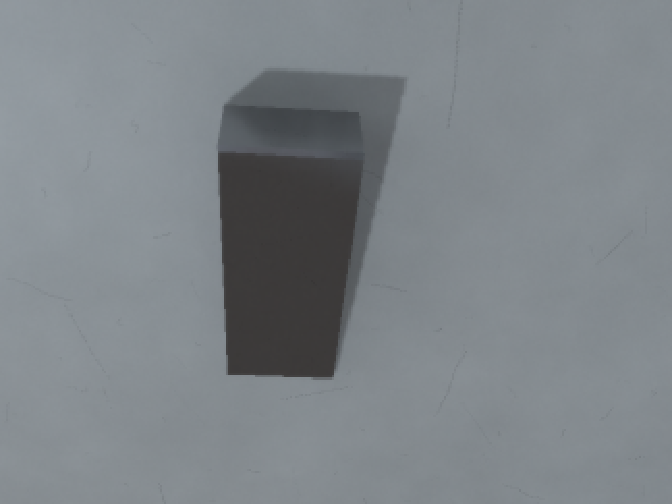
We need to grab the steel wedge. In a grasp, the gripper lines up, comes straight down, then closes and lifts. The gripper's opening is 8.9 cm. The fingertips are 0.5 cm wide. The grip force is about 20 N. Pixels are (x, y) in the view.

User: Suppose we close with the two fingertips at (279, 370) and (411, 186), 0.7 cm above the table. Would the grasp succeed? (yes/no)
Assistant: no
